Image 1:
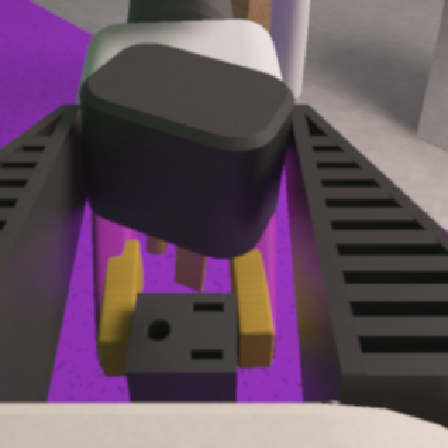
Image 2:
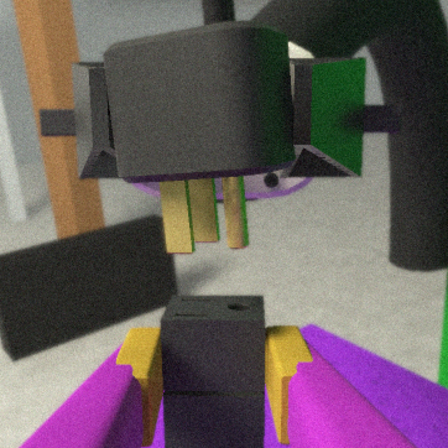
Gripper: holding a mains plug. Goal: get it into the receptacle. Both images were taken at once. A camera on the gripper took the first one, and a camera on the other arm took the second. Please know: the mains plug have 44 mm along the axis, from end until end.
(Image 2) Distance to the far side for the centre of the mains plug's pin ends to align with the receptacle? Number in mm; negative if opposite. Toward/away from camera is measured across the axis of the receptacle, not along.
7
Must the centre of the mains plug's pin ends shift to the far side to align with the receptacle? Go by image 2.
Yes
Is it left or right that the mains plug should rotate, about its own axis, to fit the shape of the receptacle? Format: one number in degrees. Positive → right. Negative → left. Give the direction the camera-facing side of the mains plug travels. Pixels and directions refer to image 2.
22
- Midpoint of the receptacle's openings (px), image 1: [184, 329]
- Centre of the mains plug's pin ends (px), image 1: [180, 257]
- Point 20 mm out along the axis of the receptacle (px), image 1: [179, 269]
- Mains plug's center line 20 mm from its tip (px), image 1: [183, 188]
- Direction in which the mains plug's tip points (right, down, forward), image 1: [-0.08, 0.81, 0.59]
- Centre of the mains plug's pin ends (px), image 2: [214, 247]
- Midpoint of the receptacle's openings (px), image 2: [215, 306]
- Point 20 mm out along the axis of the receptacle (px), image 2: [214, 225]
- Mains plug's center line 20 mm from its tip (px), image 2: [206, 157]
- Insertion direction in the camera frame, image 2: [0.01, 0.97, 0.23]
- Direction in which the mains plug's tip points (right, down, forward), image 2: [0.09, 0.97, 0.23]
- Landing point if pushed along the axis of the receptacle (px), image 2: [215, 315]
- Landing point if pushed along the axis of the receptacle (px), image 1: [183, 304]
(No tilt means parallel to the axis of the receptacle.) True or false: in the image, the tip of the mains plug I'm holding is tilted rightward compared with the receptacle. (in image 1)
False
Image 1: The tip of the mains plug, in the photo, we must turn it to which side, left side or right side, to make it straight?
right
